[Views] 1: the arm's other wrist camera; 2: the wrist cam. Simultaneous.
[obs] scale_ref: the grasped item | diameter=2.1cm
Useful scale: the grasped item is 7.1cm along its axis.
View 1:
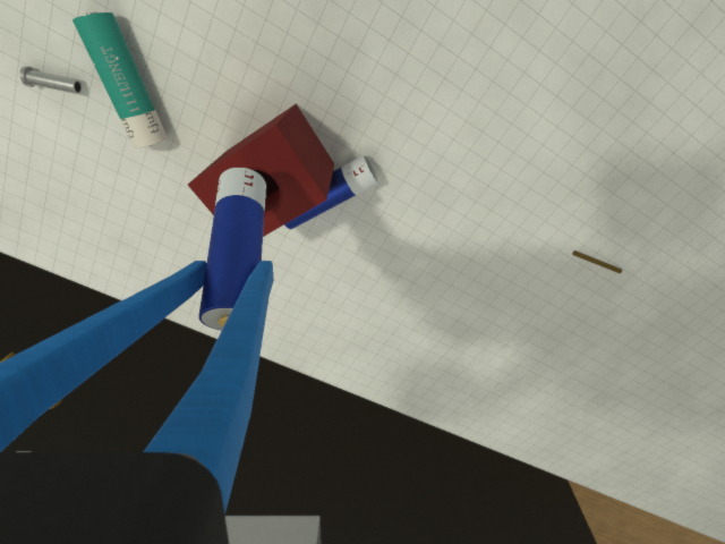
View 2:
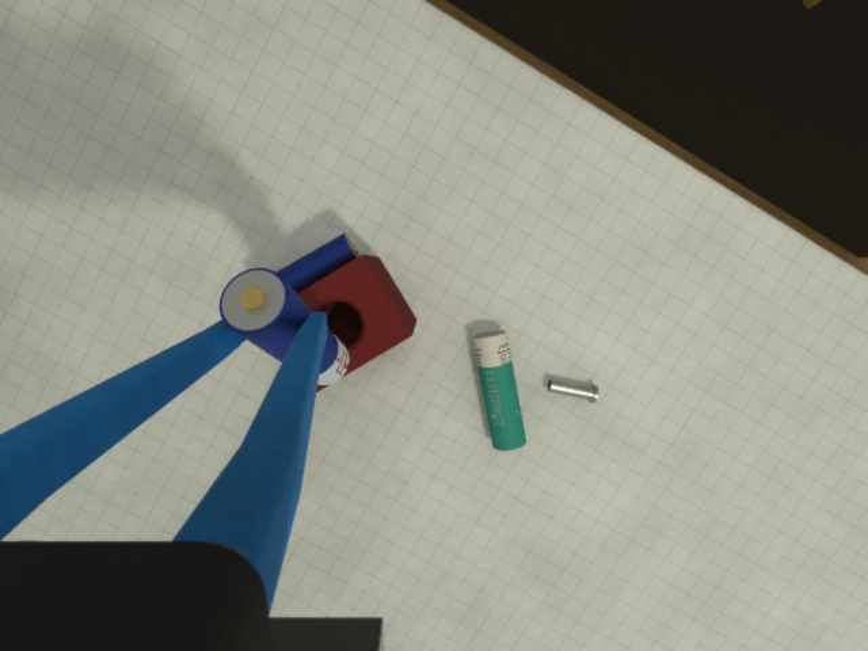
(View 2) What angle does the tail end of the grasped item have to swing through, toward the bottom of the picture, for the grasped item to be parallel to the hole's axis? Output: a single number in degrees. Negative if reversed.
26
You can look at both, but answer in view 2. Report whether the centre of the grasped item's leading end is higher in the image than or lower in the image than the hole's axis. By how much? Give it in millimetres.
Lower, 12.5 mm
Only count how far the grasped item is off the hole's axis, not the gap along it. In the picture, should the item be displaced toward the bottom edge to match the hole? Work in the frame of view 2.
No
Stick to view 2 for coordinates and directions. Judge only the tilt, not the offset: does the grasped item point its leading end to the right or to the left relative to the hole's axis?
Right
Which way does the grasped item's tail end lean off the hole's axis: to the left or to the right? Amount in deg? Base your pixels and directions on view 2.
Left, 5°
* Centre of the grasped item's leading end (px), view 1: (242, 183)
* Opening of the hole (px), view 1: (256, 193)
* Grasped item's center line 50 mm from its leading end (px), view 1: (233, 274)
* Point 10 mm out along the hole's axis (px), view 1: (251, 199)
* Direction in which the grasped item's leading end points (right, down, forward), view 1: [-0.09, -0.84, 0.54]
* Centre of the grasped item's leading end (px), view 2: (325, 361)
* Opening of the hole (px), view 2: (336, 326)
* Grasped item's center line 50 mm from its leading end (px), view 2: (280, 322)
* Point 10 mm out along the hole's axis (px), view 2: (332, 328)
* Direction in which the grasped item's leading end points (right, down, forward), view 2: [0.09, 0.33, 0.94]
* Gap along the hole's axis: 22.6 mm
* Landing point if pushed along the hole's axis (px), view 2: (336, 352)
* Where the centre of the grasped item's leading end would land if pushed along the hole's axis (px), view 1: (254, 169)
